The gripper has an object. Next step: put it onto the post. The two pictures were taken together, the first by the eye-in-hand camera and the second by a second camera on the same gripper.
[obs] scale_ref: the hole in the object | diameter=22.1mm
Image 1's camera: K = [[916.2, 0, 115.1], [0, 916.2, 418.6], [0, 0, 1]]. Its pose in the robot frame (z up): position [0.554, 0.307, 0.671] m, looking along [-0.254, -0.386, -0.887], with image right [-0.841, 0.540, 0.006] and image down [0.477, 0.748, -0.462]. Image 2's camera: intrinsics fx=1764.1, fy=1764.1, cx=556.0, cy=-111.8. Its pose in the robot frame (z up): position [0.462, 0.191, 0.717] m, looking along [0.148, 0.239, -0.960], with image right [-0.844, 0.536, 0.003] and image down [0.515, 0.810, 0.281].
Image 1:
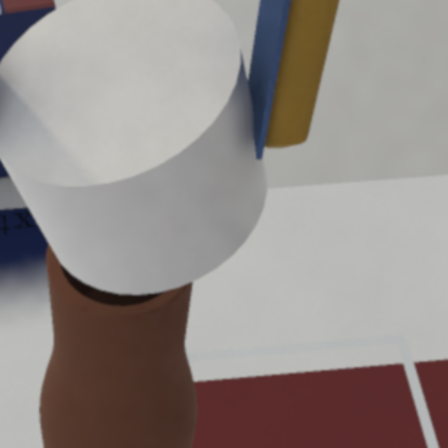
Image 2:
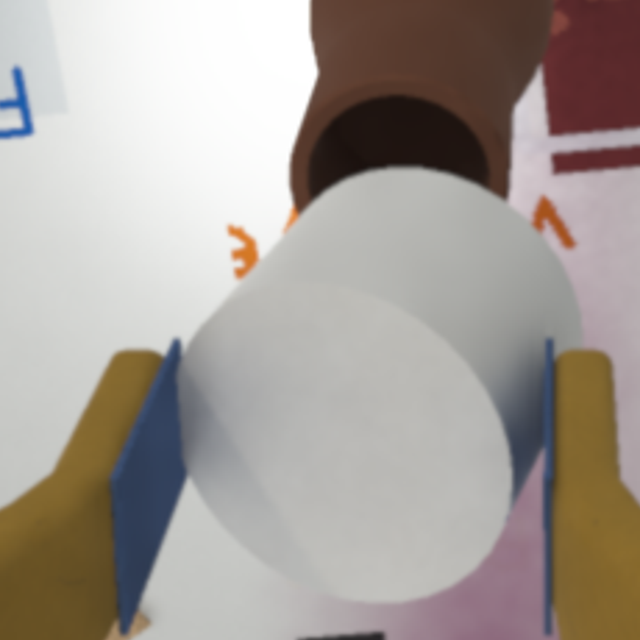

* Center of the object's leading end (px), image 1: [154, 199]
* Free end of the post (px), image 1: [120, 255]
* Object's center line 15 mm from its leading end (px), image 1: [119, 108]
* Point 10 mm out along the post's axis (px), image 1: [121, 205]
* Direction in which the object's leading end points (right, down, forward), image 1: [0.28, 0.43, 0.86]
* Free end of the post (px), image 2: [398, 179]
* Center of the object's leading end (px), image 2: [429, 313]
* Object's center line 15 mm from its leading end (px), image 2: [359, 415]
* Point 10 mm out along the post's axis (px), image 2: [389, 231]
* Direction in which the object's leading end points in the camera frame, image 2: [0.28, -0.29, 0.92]
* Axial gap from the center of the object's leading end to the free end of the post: 16.1 mm
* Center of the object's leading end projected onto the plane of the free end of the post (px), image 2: [440, 223]
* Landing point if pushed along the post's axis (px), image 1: [149, 281]
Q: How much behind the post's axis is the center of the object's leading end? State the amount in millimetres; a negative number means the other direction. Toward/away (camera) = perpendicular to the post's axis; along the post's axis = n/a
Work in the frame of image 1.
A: -4.2
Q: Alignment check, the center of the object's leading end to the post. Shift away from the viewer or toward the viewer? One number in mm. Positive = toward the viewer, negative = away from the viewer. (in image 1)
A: -4.2
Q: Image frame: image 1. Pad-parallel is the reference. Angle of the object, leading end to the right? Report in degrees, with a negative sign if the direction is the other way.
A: 16
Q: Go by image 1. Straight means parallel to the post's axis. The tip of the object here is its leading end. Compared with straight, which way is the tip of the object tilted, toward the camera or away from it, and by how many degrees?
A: Away from the camera, 2°
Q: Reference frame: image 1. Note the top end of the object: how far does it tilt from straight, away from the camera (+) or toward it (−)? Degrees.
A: -2°
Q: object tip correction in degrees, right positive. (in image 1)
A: -16
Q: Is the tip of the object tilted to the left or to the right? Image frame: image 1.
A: The tip is tilted to the right.
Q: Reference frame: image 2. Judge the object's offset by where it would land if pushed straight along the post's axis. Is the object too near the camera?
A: No
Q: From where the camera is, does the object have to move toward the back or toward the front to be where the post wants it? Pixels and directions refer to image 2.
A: front
